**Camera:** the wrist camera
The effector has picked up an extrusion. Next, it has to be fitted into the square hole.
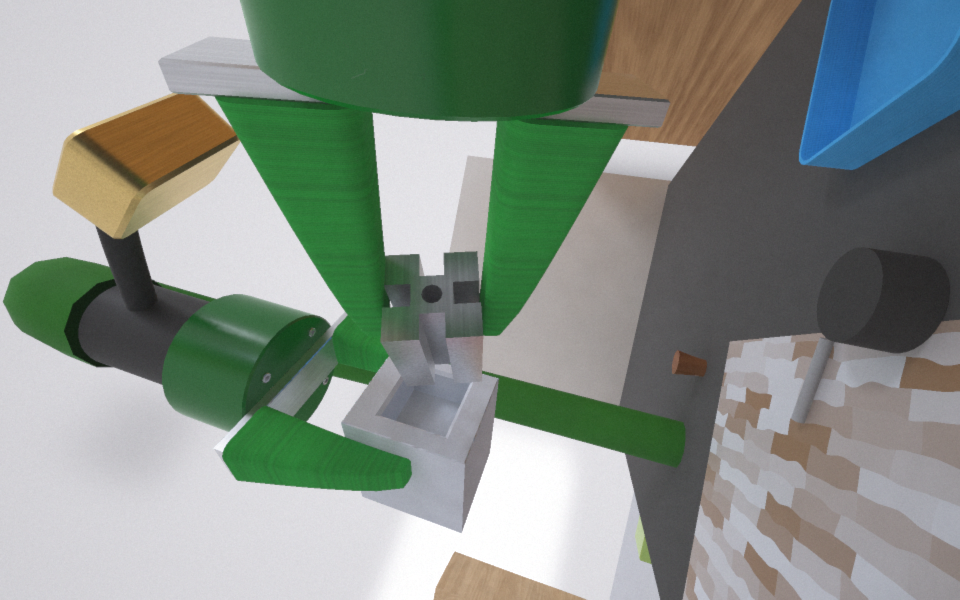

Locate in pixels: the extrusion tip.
x=443, y=349

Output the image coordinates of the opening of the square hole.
x=427, y=397

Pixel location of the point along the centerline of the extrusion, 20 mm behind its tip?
x=439, y=330

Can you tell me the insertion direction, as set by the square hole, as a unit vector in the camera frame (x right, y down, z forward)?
[-0.06, 0.78, 0.63]

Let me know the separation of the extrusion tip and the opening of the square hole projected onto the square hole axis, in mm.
34 mm

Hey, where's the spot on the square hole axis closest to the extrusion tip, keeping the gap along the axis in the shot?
x=424, y=346

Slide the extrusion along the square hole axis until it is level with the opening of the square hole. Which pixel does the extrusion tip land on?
x=444, y=399

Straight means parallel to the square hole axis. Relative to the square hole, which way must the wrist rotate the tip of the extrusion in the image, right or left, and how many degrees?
Left, 5 degrees

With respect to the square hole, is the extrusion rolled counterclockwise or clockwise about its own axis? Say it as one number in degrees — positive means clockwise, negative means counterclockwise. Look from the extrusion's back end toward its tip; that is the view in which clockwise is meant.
-23

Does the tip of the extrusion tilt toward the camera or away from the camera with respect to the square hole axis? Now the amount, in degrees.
away, 24 degrees

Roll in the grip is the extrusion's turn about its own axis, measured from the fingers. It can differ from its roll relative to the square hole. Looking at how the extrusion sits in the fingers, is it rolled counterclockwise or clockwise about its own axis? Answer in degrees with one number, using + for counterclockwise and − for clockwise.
1
